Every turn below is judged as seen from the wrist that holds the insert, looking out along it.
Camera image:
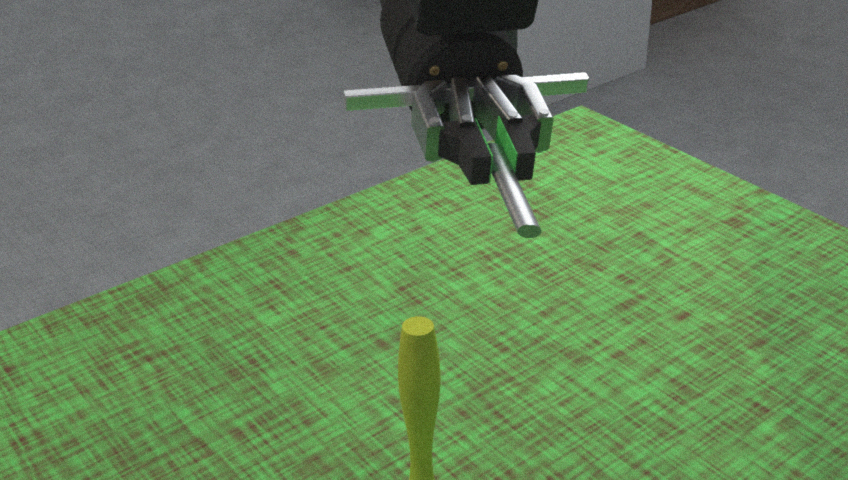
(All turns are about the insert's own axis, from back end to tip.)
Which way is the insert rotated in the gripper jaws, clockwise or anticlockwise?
anticlockwise
